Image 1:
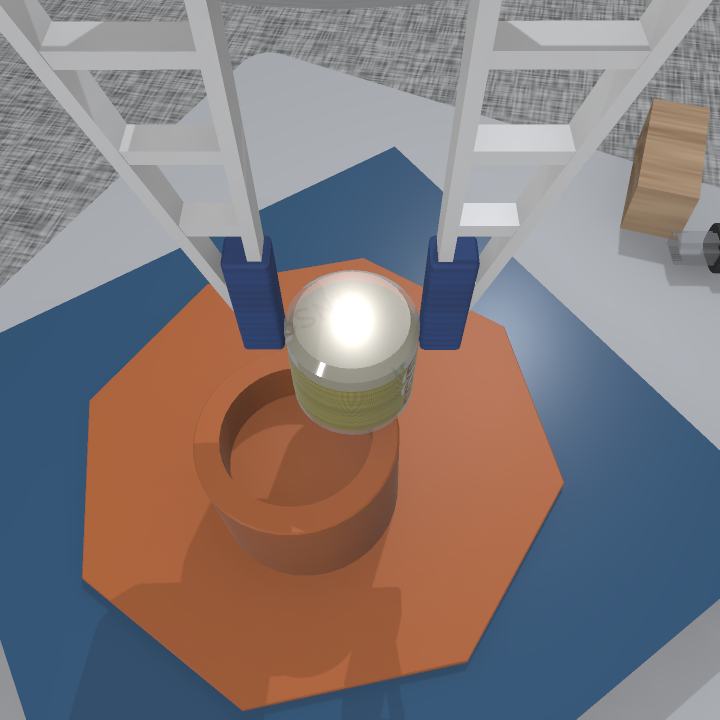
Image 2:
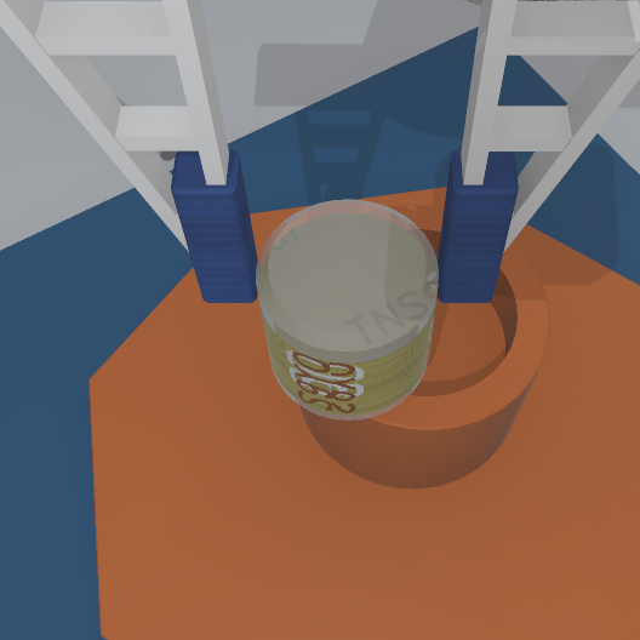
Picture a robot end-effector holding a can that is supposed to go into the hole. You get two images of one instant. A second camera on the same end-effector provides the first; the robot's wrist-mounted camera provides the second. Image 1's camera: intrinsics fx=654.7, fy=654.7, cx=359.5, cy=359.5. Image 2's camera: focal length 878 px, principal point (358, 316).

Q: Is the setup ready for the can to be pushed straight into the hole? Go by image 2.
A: No. Swing the can's back end 2 degrees right, pivoting on its bottom. Move the can 11.8 mm right and 12.2 mm farther from the camera. Then guide it straight in.
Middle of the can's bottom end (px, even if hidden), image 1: (353, 384)
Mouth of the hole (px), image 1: (296, 432)
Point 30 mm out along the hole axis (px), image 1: (277, 361)
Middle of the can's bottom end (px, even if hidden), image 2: (349, 353)
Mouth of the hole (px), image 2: (421, 308)
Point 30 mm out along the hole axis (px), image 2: (439, 210)
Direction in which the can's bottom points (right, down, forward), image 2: [0.00, 0.52, 0.86]
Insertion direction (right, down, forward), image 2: [-0.03, 0.49, 0.87]
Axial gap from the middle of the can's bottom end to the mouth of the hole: 2.8 mm
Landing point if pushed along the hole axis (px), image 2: (349, 360)
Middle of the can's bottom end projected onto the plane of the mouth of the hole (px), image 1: (354, 390)
